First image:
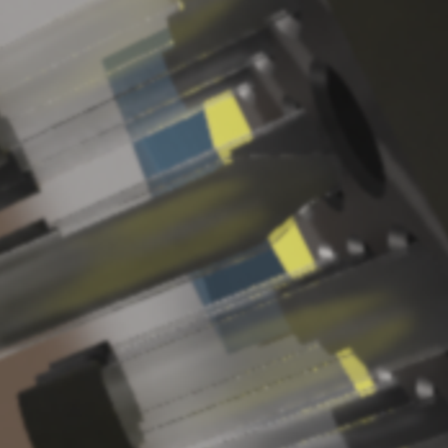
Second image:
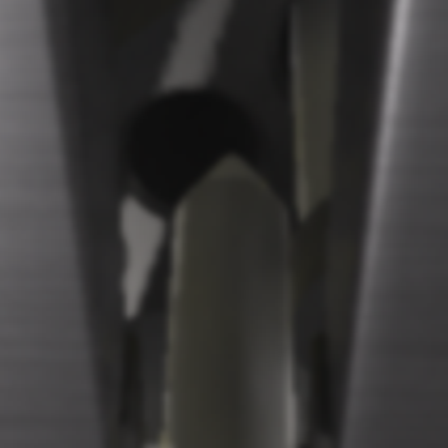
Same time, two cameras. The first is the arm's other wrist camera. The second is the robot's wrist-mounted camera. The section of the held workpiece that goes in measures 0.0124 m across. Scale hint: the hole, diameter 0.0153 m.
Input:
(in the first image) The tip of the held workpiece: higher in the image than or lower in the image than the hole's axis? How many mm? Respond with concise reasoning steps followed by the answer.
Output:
Leading end at (339, 164), hole at (346, 128)
Gap along the axis ≈ 1.7 mm
Pushed straight in, it lands at (353, 158)
Its miss has a component of 30.4 px toward the bottom of the picture
Scale that way ≈ 8.5 px/mm
Offset = 30.4 / 8.5 = 3.6 mm
Answer: lower, 3.6 mm
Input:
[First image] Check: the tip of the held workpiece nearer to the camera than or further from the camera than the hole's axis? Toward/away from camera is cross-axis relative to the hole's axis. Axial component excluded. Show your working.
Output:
The first image: leading end at (339, 164), hole at (346, 128)
The second image: leading end at (232, 168), hole at (193, 158)
Let g be the gap along the axis, d the offset away from the first image's camera, and s the offset downward in the first image
s ≈ 3.6 mm
In the first image it looks 2.3 mm out along the axis: 0.97 g + 0.24 d = 2.3
In the second image it looks 4.5 mm across the axis (right is positive): 0.6 d + 0.8 s = 4.5
Solving: g = 1.7 mm, d = 2.7 mm
Answer: further
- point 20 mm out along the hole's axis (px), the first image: (180, 201)
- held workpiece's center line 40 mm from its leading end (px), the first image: (30, 294)
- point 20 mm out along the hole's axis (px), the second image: (190, 263)
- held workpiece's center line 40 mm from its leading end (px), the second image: (229, 404)
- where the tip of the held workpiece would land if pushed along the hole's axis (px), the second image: (232, 160)
